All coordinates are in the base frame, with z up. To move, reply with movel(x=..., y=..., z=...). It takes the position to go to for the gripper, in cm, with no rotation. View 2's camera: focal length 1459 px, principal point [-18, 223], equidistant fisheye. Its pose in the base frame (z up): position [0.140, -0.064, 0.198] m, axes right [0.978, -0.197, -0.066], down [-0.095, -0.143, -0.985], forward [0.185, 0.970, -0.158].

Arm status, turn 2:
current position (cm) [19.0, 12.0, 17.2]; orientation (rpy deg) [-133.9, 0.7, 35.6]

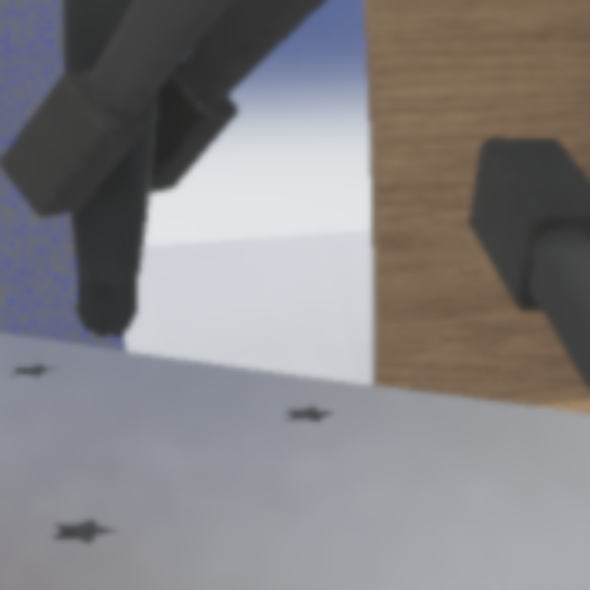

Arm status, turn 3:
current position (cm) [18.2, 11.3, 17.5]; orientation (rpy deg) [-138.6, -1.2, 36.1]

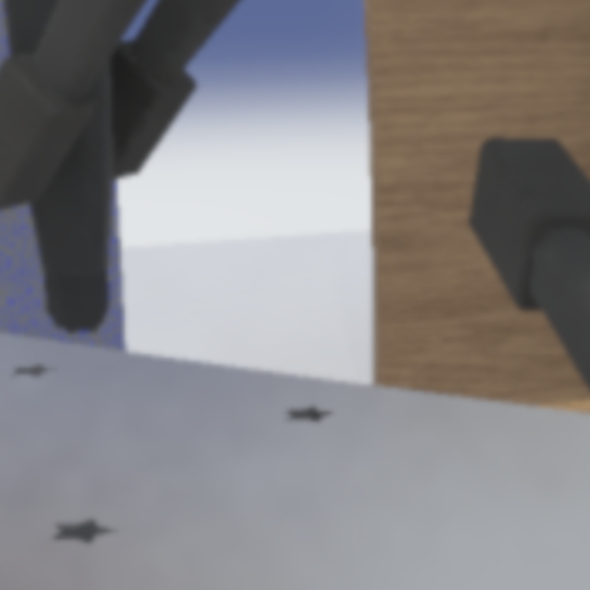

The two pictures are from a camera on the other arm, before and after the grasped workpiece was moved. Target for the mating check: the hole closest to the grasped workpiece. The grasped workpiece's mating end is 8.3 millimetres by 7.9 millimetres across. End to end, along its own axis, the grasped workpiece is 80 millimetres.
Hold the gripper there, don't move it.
movel(x=18.2, y=11.3, z=17.5)
